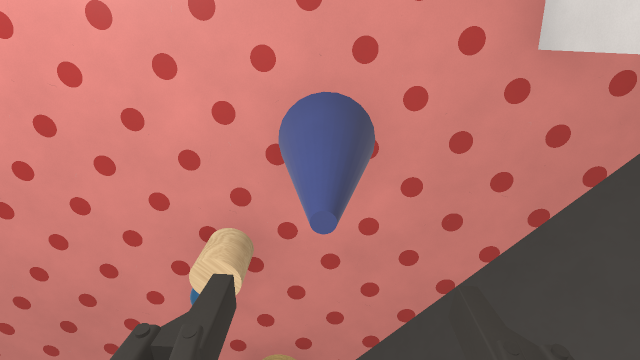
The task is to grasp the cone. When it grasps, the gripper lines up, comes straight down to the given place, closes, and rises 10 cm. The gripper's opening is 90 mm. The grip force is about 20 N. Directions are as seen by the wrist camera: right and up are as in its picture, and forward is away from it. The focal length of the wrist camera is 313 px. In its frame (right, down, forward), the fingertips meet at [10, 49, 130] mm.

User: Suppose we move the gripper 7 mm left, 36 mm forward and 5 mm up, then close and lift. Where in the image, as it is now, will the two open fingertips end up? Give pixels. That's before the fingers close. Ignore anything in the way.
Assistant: [241, 257] and [410, 265]

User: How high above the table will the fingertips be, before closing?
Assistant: 100 mm

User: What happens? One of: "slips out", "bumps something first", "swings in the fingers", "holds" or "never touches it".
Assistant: never touches it
